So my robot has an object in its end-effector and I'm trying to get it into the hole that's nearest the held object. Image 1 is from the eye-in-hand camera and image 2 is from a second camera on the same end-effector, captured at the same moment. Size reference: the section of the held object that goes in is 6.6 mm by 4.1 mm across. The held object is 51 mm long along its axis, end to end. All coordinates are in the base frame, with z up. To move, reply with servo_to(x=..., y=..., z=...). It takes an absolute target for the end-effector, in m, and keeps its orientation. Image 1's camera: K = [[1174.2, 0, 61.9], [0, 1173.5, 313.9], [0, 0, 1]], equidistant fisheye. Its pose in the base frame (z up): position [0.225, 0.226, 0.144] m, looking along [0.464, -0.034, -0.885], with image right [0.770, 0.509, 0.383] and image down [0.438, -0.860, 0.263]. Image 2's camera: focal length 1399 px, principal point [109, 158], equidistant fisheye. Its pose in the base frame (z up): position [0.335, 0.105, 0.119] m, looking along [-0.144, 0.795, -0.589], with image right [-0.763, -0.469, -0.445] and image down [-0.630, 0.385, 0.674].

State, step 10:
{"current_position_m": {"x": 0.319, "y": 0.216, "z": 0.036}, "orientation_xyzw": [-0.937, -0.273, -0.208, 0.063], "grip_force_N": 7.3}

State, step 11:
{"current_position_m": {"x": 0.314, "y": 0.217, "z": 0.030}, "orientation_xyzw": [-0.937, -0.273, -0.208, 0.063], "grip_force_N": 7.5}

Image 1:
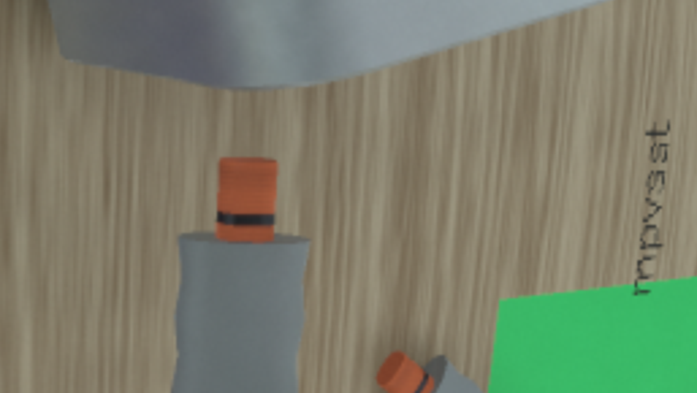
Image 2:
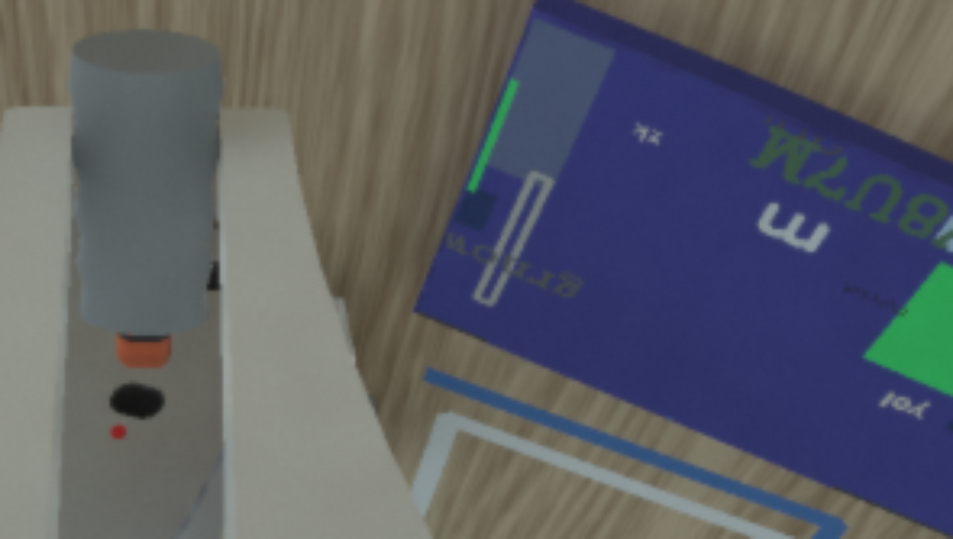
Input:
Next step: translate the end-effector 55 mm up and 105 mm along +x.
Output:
servo_to(x=0.419, y=0.217, z=0.085)

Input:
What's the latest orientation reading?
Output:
[-0.937, -0.273, -0.208, 0.063]

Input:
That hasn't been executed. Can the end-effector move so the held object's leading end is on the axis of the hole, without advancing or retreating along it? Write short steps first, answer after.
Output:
Now at {"x": 0.314, "y": 0.217, "z": 0.030}
Move by {"x": 0.003, "y": 0.003, "z": -0.001}
x: 0.314 + 0.003 = 0.317
y: 0.217 + 0.003 = 0.220
z: 0.030 - 0.001 = 0.029
Answer: servo_to(x=0.317, y=0.220, z=0.029)
